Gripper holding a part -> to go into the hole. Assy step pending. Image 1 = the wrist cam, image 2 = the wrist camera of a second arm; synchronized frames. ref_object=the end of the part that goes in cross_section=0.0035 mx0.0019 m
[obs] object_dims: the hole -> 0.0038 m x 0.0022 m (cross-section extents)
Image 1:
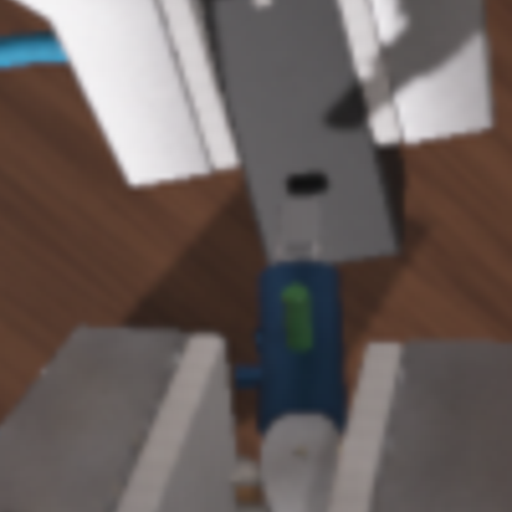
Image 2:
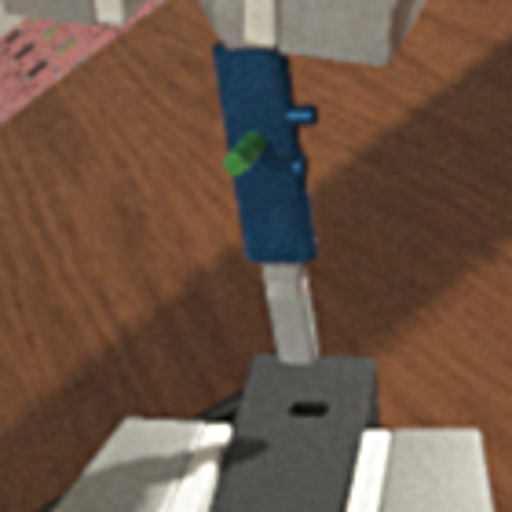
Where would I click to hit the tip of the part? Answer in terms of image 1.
(298, 208)
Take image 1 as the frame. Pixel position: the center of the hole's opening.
(307, 184)
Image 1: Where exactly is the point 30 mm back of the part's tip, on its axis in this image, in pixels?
(303, 432)
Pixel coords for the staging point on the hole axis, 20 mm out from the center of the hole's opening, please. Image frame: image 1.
(288, 302)
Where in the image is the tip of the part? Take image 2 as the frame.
(299, 357)
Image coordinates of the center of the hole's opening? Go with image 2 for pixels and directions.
(308, 408)
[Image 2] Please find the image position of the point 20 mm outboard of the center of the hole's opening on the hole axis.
(288, 224)
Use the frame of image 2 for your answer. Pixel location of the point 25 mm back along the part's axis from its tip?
(256, 95)
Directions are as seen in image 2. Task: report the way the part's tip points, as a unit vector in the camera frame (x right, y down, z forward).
[0.07, 0.94, 0.32]
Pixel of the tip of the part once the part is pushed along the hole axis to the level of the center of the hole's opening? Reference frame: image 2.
(305, 417)
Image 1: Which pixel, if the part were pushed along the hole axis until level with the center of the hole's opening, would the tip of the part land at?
(304, 171)
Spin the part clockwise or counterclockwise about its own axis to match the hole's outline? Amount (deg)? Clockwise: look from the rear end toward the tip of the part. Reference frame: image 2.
Can't tell exactly from this view: somewhere between 16° clockwise and 18° counterclockwise. I'd look again from closer, or from another side.
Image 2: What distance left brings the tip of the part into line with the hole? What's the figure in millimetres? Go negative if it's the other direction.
-0.3
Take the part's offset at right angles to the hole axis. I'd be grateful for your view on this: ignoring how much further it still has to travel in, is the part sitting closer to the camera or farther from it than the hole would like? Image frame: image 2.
closer
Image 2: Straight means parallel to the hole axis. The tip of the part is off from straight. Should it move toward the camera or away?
away
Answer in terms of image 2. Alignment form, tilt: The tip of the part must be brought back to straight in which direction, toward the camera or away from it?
The tip must be brought back 5° away from the camera.
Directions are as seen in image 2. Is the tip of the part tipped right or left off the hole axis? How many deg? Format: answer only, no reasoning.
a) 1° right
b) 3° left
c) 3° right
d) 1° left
c
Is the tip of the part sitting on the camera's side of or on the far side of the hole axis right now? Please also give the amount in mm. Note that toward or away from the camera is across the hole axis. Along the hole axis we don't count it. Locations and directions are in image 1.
Camera's side, 1.2 mm
